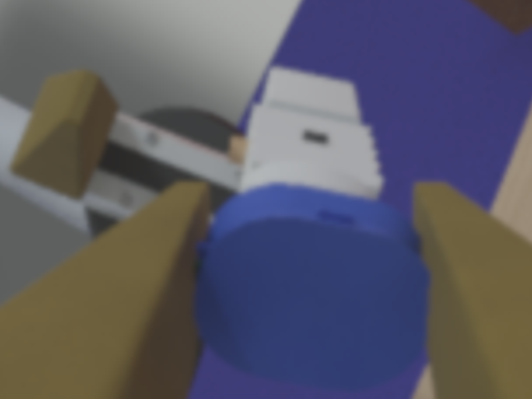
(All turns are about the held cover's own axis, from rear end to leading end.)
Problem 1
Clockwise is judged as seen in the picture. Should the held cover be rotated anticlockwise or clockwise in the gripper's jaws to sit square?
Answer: Anticlockwise
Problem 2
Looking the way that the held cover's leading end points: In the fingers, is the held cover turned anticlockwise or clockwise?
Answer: Clockwise
